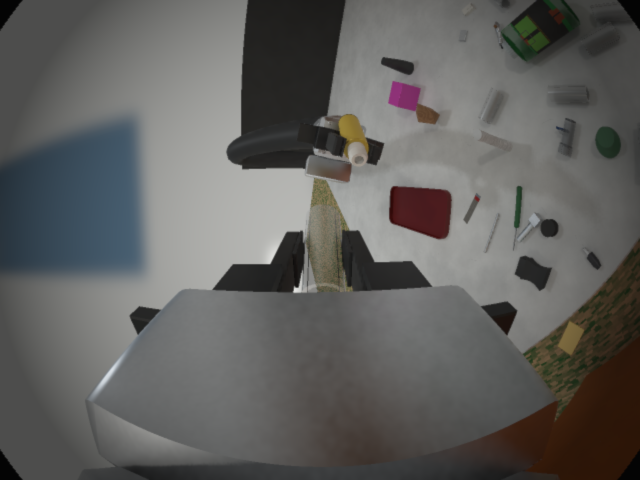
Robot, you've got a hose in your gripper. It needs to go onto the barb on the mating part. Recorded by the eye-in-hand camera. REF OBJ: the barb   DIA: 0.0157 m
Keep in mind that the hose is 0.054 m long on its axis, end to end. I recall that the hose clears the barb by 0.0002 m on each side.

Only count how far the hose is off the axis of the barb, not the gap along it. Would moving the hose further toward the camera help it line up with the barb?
Yes
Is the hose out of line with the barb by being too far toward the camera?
No
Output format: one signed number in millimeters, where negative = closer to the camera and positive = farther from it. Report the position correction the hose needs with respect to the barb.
-2.6
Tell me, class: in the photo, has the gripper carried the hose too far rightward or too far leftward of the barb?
It has carried it too far leftward.
